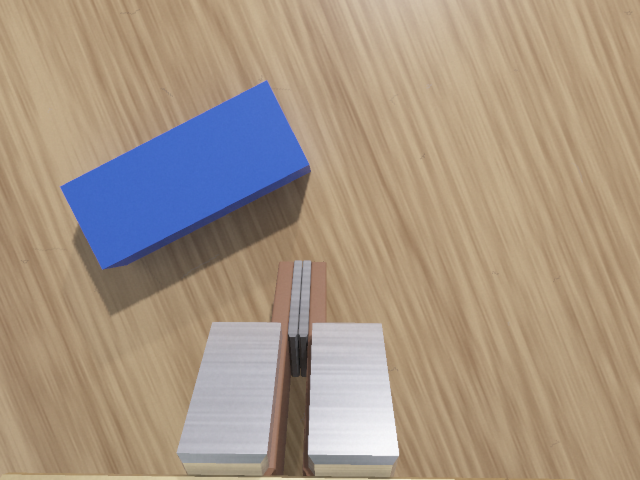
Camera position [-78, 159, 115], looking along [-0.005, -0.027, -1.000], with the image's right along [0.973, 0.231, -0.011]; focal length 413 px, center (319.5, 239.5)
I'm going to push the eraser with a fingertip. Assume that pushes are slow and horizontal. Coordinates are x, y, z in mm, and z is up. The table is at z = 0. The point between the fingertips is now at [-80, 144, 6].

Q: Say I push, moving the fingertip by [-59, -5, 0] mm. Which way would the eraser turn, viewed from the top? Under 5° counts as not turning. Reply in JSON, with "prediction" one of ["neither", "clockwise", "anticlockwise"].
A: {"prediction": "clockwise"}

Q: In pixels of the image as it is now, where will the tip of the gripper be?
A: [83, 248]

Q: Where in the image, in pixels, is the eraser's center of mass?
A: [192, 178]

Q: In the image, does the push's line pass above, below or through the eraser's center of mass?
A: Below it
